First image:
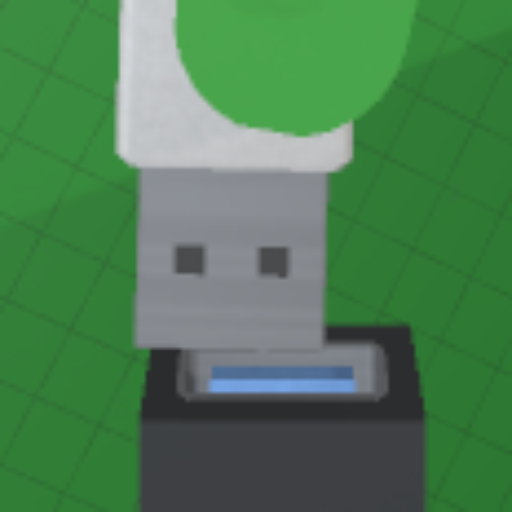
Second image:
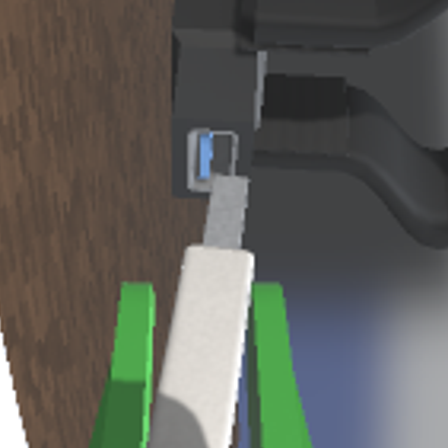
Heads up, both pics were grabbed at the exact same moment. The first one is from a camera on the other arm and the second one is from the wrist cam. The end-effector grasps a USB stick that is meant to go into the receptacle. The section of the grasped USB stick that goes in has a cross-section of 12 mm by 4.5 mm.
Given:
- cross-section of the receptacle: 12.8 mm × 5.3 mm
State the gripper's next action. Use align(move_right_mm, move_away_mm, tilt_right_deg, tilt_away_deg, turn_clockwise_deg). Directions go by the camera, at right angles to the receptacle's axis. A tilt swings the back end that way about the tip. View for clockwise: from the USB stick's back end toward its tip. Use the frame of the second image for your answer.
align(-2.7, -3.4, 4, 2, 0)
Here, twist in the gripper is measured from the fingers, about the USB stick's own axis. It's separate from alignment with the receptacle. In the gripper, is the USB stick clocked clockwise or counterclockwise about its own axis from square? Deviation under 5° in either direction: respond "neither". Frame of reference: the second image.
neither
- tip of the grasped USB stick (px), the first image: [230, 335]
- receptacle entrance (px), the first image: [282, 369]
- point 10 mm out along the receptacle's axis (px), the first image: [282, 222]
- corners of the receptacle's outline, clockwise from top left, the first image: [189, 346], [375, 346], [381, 394], [183, 394]
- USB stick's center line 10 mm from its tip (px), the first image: [234, 178]
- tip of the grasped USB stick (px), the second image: [229, 201]
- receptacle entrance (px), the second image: [211, 162]
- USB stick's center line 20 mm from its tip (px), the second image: [209, 330]
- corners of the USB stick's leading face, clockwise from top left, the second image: [214, 172], [249, 176], [243, 227], [210, 223]
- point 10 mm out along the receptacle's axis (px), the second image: [206, 224]
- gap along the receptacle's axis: 3.9 mm
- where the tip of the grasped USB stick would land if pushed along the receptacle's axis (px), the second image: [230, 178]
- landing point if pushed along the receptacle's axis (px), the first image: [230, 394]
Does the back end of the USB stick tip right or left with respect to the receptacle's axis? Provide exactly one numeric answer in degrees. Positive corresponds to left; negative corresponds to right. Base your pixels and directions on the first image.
-2
